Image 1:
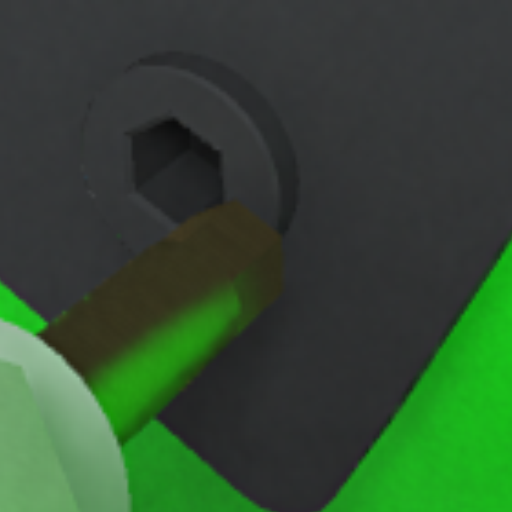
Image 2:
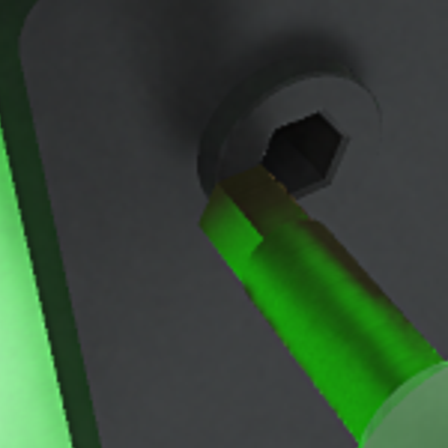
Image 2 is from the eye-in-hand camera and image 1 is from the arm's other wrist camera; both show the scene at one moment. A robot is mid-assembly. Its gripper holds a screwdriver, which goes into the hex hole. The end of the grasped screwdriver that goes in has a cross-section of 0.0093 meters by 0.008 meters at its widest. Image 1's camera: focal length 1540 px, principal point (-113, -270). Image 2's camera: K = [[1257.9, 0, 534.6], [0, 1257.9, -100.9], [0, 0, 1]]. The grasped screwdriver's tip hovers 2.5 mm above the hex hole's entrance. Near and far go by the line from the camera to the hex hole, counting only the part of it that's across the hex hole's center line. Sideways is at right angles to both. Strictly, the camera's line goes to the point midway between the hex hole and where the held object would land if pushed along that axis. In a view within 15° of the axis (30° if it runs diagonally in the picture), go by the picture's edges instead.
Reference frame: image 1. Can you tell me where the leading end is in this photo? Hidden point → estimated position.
(240, 250)

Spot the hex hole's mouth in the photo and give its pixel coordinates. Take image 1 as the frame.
(173, 175)

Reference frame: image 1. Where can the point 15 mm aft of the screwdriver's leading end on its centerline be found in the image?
(154, 324)

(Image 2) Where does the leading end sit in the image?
(239, 202)

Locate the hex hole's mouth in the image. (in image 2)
(303, 157)

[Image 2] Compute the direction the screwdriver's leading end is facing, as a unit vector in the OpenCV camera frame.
[-0.61, -0.39, 0.69]

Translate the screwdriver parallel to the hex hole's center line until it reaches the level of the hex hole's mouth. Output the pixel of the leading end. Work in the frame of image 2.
(228, 188)

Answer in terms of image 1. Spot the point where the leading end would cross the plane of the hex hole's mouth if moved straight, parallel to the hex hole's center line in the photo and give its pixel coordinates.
(253, 238)

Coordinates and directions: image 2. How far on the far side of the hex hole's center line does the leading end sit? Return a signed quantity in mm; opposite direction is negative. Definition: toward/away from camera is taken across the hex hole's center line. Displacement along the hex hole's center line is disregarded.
-3.8

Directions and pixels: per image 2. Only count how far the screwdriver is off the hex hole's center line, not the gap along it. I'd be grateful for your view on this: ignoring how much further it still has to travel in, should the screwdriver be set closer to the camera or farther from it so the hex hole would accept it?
farther

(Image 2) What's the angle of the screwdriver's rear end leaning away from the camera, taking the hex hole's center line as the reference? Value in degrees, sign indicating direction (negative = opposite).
+2
